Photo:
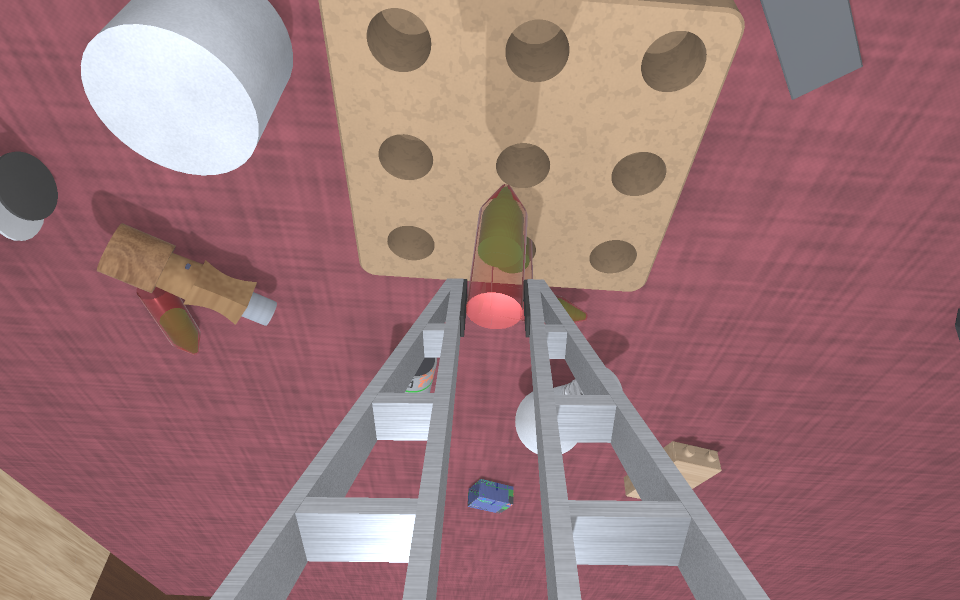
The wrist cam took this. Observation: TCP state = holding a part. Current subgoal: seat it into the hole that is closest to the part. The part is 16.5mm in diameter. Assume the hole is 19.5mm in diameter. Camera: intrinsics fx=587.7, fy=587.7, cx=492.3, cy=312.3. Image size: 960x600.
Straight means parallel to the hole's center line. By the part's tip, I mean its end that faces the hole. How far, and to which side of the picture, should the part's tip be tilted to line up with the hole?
2.6° to the left

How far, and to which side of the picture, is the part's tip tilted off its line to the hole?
2.6° to the right

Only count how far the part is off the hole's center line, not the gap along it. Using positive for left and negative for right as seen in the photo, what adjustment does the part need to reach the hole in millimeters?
-6.0 mm

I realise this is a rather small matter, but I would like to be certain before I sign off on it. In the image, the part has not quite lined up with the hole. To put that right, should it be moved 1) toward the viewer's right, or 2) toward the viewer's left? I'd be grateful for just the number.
1

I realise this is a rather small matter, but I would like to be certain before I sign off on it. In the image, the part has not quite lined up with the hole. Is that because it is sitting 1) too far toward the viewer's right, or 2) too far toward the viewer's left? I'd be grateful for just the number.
2

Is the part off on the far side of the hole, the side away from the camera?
Yes

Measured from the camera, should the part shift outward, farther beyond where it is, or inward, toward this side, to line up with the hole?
Inward
